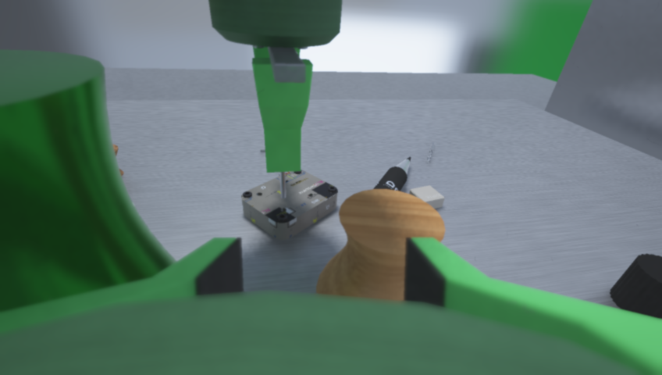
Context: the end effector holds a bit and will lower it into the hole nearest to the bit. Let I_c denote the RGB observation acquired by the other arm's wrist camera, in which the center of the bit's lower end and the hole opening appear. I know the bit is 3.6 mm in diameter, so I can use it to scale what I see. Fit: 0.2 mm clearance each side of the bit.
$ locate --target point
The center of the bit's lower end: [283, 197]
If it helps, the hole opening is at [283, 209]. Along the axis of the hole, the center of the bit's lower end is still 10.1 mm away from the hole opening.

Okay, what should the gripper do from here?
It's lined up and straight, so push it straight in.
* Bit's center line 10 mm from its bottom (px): [282, 184]
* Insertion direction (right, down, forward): [-0.06, 0.84, 0.53]
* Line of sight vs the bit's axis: 56°
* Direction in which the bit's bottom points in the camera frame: [-0.05, 0.84, 0.53]
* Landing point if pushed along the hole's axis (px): [283, 209]
